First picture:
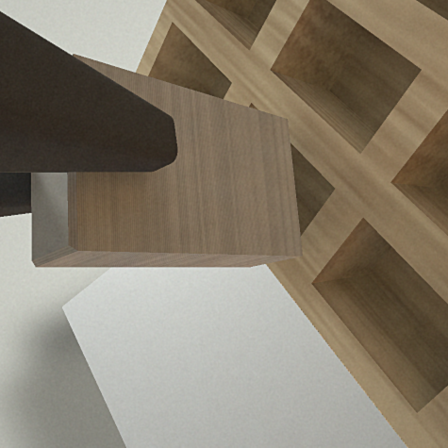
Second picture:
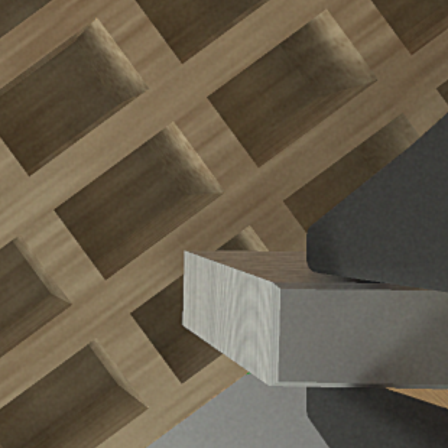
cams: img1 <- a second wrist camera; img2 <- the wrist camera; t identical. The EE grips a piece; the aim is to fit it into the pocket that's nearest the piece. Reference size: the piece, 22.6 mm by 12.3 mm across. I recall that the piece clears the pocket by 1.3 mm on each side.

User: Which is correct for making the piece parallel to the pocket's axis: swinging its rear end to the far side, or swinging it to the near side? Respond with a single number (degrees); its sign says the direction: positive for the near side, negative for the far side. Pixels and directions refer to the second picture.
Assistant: -4
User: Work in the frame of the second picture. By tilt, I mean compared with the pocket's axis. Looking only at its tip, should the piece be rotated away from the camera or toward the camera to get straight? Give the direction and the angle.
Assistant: Toward the camera, 4°
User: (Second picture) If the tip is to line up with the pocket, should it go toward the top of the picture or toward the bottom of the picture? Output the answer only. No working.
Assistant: Down
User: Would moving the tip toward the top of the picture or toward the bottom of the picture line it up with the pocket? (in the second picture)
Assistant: Down
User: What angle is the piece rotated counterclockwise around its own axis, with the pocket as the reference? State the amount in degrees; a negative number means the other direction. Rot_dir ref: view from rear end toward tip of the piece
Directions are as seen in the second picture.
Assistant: -36
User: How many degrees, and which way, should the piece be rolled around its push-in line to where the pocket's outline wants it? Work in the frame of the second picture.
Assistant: 36° counterclockwise.
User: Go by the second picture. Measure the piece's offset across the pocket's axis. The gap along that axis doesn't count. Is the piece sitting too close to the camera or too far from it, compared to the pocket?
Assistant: Too far
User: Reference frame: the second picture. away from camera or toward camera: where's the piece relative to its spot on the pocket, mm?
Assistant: away from camera, 4 mm
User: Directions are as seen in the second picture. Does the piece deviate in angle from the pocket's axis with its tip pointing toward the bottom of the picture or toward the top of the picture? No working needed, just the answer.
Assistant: Up
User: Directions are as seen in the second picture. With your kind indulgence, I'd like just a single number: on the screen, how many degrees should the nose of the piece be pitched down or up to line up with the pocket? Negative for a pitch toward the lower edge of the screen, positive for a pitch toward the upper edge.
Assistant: -4°
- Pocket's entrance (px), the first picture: [268, 175]
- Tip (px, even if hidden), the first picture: [271, 195]
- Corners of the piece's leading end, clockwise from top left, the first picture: [244, 145], [288, 125], [302, 252], [255, 262]
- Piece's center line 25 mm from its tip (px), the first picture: [136, 176]
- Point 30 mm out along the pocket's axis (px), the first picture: [119, 160]
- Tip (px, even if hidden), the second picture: [253, 288]
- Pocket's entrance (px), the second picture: [215, 304]
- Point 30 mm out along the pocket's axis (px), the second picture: [312, 332]
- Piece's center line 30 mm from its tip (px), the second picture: [346, 325]
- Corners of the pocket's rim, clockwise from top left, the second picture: [129, 313], [249, 225], [301, 296], [181, 384]
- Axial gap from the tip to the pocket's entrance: 4 mm
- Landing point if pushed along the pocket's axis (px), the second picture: [242, 285]
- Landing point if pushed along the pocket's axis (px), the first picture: [286, 196]
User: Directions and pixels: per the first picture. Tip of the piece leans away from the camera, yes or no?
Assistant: No
